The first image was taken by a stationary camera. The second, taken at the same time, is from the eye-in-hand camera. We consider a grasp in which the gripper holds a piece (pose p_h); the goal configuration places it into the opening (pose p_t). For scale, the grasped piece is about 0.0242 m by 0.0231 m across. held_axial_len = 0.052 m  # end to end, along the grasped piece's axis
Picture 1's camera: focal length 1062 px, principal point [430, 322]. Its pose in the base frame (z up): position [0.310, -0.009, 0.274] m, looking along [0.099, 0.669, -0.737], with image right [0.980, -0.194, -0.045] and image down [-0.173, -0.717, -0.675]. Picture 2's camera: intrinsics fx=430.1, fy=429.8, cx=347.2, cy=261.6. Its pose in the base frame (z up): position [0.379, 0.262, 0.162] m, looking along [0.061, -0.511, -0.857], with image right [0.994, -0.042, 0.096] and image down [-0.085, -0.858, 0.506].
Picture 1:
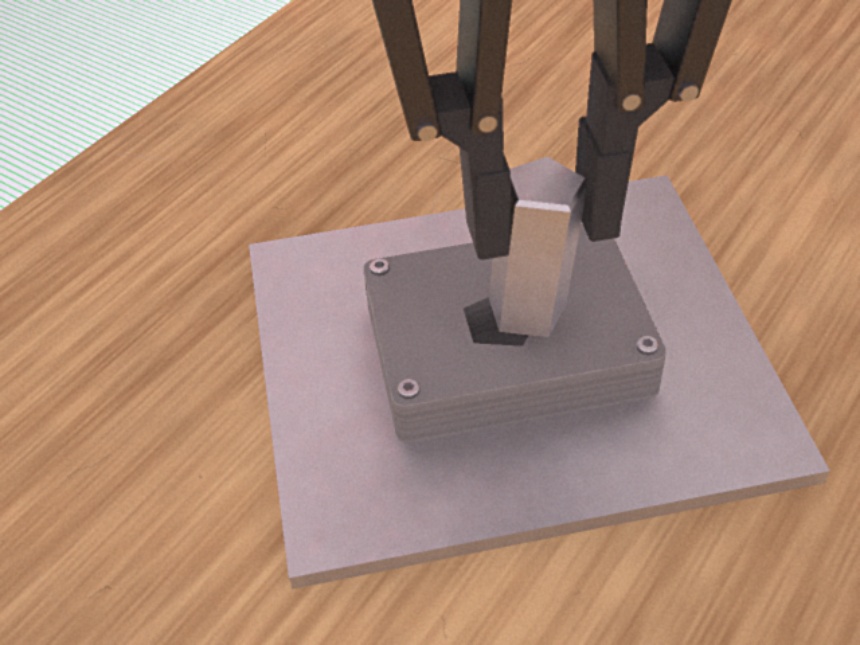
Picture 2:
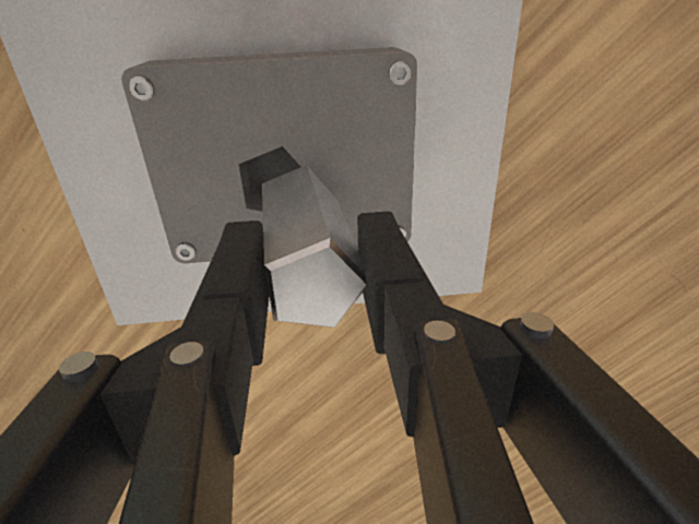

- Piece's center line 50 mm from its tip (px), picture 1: [544, 188]
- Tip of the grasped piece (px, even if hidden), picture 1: [525, 313]
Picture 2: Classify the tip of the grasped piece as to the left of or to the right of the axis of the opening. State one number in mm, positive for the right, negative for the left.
7.6
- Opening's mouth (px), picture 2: [274, 184]
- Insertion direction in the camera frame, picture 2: [-0.10, -0.51, 0.86]
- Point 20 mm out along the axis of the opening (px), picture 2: [271, 208]
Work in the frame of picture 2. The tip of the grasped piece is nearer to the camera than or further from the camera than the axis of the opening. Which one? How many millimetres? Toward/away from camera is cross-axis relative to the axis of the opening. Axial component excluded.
Further, 2.9 mm
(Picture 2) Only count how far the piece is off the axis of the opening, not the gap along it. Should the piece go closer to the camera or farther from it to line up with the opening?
Closer
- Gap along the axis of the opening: 5.8 mm
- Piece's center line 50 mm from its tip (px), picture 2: [315, 285]
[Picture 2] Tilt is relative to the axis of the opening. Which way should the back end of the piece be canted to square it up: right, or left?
It should be canted left.
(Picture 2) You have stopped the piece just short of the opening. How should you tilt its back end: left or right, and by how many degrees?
Left, 5°
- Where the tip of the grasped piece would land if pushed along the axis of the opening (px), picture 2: [297, 194]
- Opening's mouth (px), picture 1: [500, 319]
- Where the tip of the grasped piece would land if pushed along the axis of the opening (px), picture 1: [525, 325]
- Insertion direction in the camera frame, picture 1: [0.04, 0.67, 0.74]
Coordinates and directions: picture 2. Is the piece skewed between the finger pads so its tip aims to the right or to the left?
Left
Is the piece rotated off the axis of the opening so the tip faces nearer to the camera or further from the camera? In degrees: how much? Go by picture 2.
Further, 1°
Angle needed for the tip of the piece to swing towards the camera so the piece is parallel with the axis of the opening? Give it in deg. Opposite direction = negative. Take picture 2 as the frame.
1
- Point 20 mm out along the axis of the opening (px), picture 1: [500, 275]
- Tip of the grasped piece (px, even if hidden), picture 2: [297, 201]
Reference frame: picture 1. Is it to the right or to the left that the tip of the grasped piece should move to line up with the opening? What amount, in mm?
Left, 7.8 mm
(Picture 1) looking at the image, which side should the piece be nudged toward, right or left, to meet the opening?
left
